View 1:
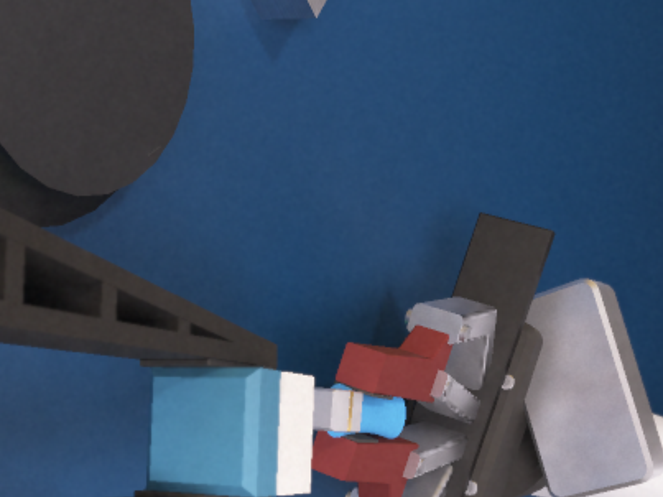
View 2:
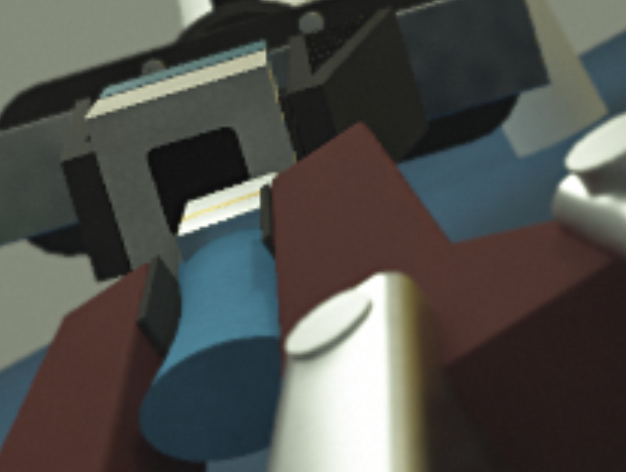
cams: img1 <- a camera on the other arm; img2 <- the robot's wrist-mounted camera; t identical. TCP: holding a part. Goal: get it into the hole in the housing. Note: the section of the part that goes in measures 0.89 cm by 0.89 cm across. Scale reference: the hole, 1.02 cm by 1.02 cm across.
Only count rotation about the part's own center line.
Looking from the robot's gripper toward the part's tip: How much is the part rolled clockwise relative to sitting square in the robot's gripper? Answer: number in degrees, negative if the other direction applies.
+14
